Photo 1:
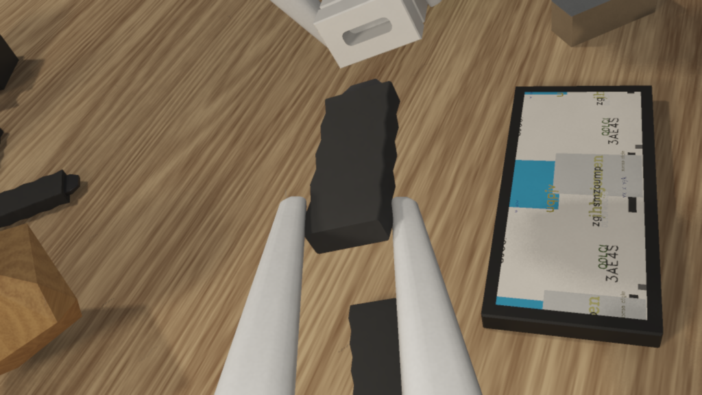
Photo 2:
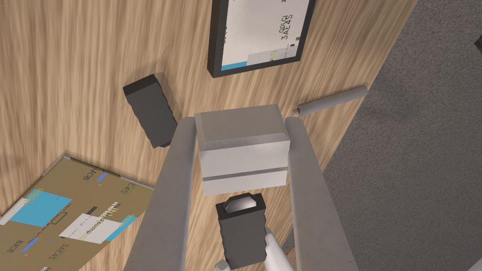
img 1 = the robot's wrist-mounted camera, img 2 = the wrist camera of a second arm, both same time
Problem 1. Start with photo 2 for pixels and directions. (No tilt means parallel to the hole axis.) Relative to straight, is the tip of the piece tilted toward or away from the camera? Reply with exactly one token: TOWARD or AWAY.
TOWARD
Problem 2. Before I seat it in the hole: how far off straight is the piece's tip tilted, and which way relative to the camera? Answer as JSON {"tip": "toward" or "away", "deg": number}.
{"tip": "toward", "deg": 4}
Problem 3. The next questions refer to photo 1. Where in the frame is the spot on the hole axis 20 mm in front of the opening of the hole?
(356, 70)
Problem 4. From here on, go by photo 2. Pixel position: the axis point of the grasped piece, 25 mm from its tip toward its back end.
(242, 228)
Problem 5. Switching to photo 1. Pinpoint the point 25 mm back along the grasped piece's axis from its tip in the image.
(357, 146)
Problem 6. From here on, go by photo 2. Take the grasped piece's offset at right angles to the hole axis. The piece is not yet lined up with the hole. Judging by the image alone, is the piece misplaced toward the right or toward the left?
Toward the left
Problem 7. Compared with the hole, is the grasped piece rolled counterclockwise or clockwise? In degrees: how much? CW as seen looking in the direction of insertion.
clockwise, 5°
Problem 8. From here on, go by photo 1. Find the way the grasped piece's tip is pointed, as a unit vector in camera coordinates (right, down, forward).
[0.08, -0.74, 0.67]
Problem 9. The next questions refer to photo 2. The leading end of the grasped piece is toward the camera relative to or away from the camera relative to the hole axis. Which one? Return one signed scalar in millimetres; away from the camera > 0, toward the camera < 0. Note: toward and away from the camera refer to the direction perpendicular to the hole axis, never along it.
4.8
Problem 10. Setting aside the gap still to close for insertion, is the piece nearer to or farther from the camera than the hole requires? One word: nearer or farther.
farther
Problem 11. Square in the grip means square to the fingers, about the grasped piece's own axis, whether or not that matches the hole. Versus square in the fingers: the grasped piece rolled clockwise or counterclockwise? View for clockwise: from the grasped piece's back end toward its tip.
counterclockwise
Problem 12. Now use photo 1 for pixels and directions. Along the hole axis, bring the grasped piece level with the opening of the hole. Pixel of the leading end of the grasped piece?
(374, 45)
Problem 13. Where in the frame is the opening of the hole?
(366, 31)
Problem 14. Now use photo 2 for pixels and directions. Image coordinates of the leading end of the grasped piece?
(239, 196)
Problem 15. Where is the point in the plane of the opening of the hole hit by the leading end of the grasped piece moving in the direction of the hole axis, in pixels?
(239, 162)
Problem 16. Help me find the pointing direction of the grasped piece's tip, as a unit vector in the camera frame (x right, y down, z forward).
[-0.05, -0.65, -0.76]
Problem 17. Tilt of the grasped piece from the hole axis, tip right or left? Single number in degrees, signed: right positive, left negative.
-3
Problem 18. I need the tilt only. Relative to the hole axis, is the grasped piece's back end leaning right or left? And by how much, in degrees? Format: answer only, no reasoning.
right, 3°
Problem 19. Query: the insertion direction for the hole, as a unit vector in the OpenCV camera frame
[-0.01, -0.71, -0.71]
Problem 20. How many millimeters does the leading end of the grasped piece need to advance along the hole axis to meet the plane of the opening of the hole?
20.3 mm
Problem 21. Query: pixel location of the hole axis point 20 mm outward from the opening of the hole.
(241, 206)
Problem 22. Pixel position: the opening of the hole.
(241, 172)
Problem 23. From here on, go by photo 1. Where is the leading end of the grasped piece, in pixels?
(364, 84)
